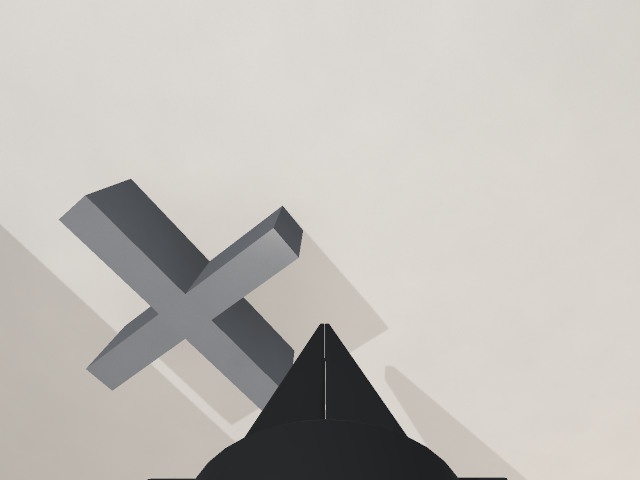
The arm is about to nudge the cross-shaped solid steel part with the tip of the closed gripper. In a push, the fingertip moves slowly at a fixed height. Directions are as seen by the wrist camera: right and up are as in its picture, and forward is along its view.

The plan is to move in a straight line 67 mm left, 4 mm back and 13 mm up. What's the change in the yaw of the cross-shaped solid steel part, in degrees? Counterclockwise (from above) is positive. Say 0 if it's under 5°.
0
